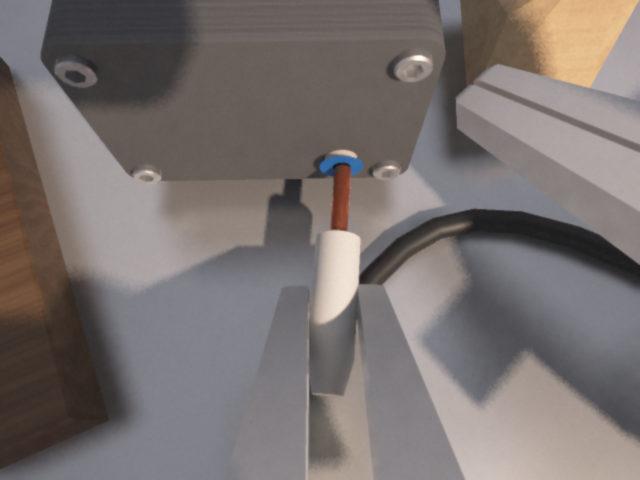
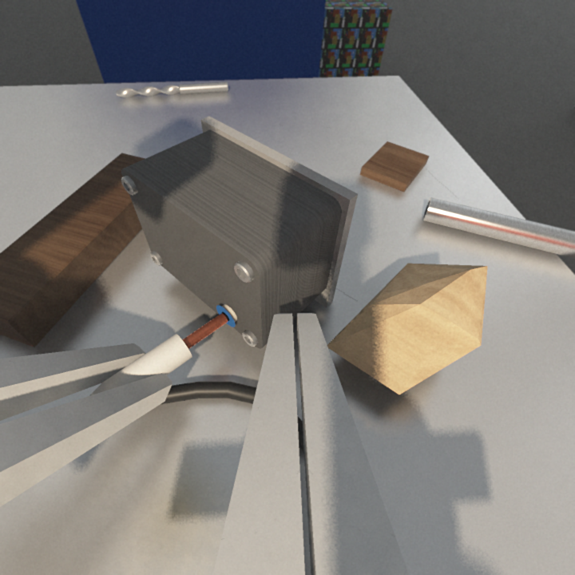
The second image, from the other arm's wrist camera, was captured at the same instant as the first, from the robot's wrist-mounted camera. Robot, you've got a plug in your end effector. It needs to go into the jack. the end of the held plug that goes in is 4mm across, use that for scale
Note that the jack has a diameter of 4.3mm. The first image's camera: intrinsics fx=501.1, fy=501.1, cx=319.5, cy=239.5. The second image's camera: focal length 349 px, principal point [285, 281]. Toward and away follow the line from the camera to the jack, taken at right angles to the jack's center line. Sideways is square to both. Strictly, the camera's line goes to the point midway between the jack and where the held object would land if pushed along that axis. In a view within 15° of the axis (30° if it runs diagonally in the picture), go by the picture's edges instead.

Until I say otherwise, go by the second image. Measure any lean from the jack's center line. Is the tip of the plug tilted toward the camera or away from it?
toward

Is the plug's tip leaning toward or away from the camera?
It's leaning toward the camera.

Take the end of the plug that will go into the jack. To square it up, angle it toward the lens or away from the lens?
Away from the lens

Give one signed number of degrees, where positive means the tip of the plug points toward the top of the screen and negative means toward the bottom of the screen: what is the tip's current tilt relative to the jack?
-4
